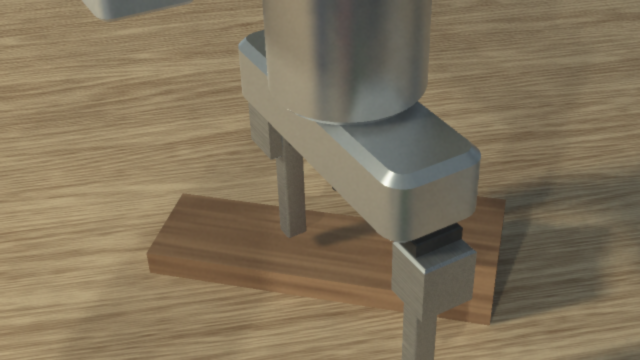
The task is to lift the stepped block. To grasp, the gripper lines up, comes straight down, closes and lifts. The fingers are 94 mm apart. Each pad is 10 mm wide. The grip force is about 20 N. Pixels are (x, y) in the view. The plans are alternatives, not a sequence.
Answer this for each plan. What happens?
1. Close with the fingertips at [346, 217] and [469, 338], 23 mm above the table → It slips out as the fingers close.
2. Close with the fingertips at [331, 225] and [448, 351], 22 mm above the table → The fingers miss it, and close on air.
